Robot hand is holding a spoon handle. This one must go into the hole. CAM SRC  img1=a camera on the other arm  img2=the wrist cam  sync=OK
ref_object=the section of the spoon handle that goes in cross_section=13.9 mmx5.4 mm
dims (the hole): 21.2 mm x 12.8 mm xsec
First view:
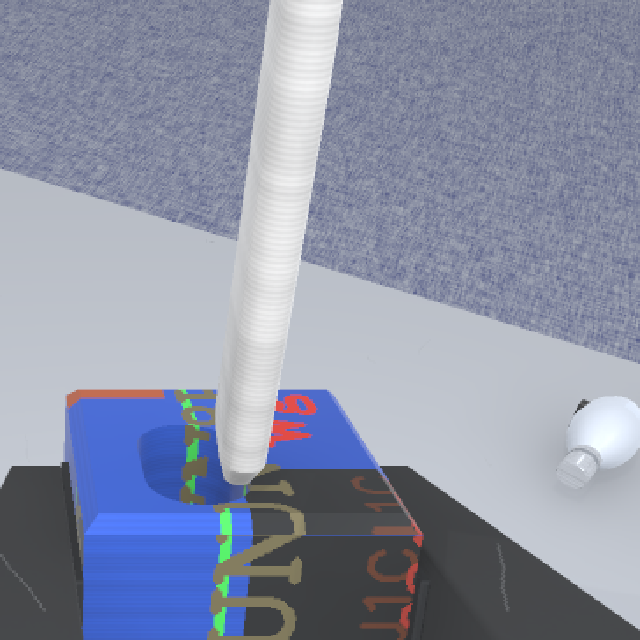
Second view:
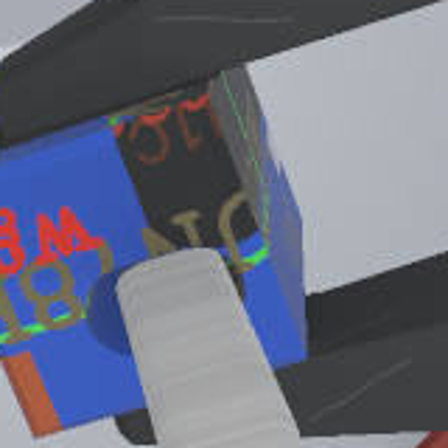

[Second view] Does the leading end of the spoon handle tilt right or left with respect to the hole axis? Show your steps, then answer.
Leading end at (166, 267)
30 mm back along its center line: (198, 356)
If it were straight, that would be at (153, 373)
The difference has a component of 42.1 px right
At about 8.92 px/mm, that's 42.1 / 8.92 = 4.7 mm
Its rear end leans asin(4.7 / 30) = 9° that way, so its leading end points left
=> left

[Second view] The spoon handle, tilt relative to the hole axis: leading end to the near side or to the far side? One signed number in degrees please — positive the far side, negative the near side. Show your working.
Leading end at (166, 267)
30 mm back along its center line: (198, 356)
If it were straight, that would be at (153, 373)
The difference has a component of 20.9 px to the near side
At about 7.94 px/mm, that's 20.9 / 7.94 = 2.6 mm
Its rear end leans asin(2.6 / 30) = 5° that way, so its leading end points to the far side
=> 5

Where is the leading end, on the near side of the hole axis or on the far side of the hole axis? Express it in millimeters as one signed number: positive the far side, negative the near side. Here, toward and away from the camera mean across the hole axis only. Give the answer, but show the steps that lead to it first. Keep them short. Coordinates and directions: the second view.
The second view: leading end at (166, 267), hole at (164, 302)
The first view: leading end at (235, 463), hole at (192, 462)
Let g be the gap along the axis, d the offset away from the second view's camera, and s the offset to the right in the second view
s ≈ -0.3 mm
In the second view it looks -4.4 mm out along the axis: 0.42 g + 0.91 d = -4.4
In the first view it looks 0.3 mm out along the axis: 0.89 g + 0.12 d - 0.44 s = 0.3
Solving: g = 0.9 mm, d = -5.2 mm
=> -5.2

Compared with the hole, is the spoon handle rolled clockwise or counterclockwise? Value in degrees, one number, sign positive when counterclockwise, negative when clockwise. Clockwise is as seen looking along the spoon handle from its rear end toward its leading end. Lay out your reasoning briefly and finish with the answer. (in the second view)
Across its leading end, its midline runs from (135, 276) to (197, 257)
Matched to the hole, that would run from (136, 279) to (196, 255)
So it's rolled about 5° clockwise
=> -5
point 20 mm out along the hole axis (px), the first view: (203, 310)
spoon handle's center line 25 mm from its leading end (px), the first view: (262, 284)
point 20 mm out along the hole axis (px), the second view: (156, 372)
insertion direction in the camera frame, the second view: [0.17, -0.41, 0.90]
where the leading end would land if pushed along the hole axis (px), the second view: (166, 264)
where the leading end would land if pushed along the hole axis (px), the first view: (234, 470)

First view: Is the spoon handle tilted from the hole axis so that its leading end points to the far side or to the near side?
far side
